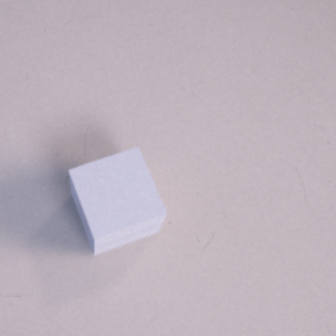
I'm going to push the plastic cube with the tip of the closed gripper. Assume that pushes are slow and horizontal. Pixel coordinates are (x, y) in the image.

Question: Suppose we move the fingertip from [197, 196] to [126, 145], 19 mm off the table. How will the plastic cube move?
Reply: It slides, and turns counterclockwise by about 25° (seen from above).
